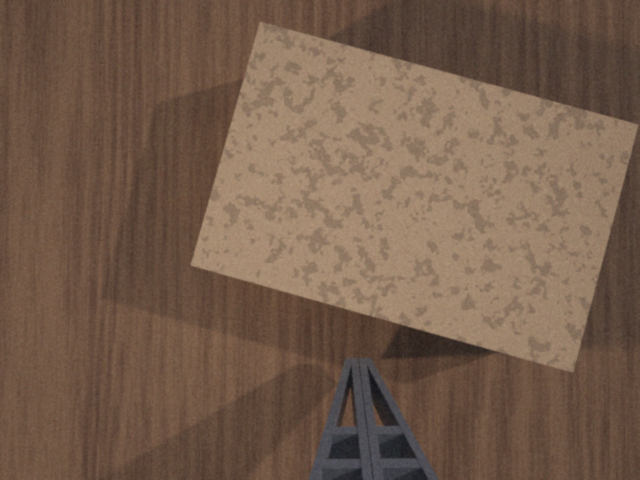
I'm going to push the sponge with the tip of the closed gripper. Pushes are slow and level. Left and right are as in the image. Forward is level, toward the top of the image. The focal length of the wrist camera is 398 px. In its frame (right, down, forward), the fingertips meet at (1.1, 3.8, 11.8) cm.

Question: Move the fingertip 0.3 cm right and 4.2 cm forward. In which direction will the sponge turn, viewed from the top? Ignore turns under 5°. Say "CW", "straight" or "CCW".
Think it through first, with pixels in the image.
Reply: The push goes from (357, 369) to (367, 228).
In the image, it goes mostly up.
The center of mass is at (403, 201).
The push's line passes left of the center of mass.
Pushing up, left of the center of mass, turns it clockwise.
Answer: CW
